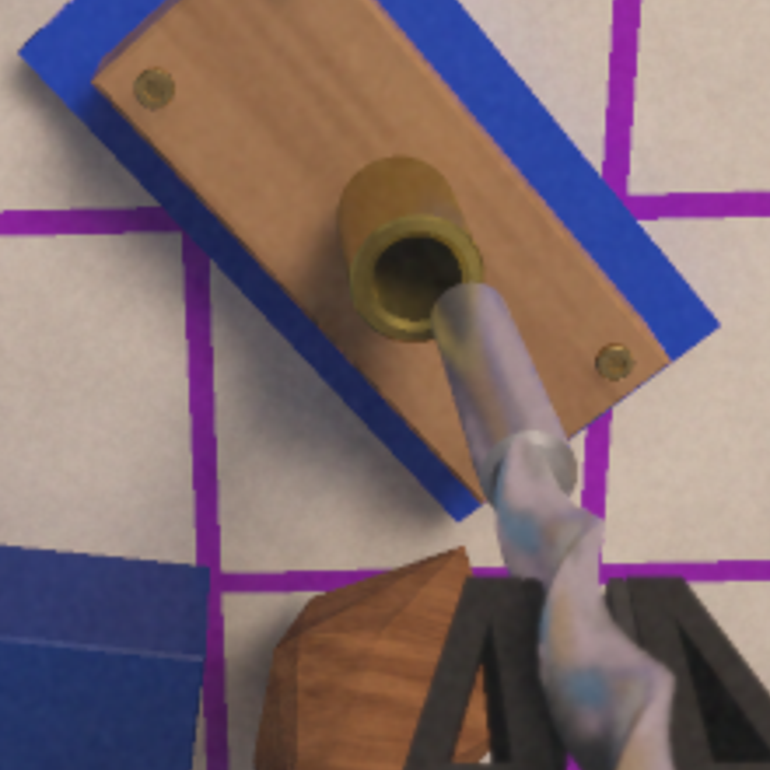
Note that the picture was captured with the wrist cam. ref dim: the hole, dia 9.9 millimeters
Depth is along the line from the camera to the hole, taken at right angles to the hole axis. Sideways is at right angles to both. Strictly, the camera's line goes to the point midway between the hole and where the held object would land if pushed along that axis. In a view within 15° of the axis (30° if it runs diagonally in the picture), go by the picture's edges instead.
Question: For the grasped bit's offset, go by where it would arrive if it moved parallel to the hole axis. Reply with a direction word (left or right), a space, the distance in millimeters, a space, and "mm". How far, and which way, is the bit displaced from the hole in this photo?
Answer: right 4.0 mm
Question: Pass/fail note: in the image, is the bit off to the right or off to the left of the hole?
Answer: Off to the right
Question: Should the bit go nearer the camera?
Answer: Yes
